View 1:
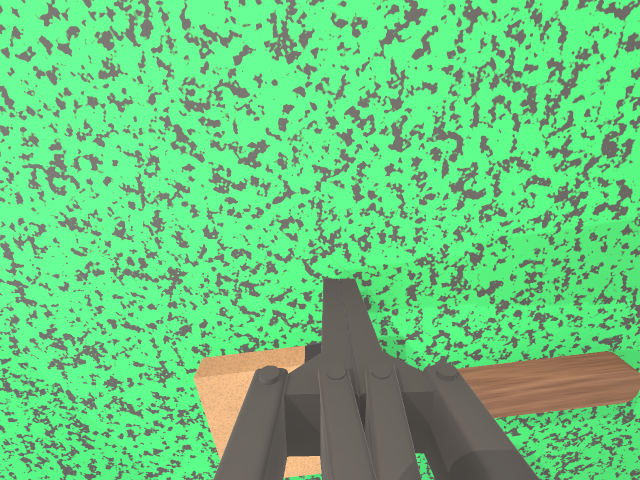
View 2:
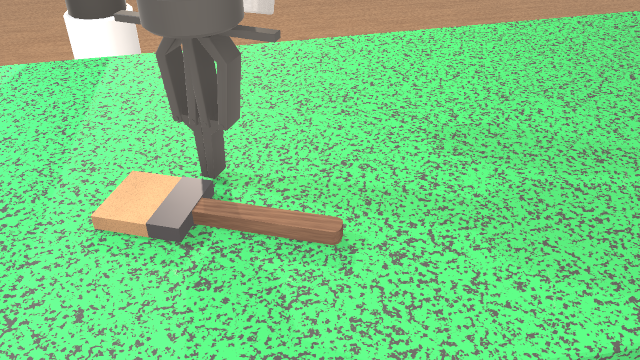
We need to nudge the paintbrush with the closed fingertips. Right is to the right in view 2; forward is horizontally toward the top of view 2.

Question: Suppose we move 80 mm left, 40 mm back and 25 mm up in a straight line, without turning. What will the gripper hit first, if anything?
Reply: The paintbrush
